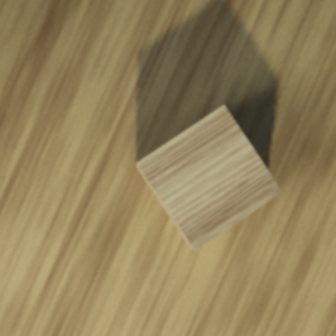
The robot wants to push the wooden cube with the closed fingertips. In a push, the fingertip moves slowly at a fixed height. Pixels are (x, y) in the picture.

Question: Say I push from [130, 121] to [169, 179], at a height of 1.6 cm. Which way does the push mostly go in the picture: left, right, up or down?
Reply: down

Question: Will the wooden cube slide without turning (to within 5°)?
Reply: No
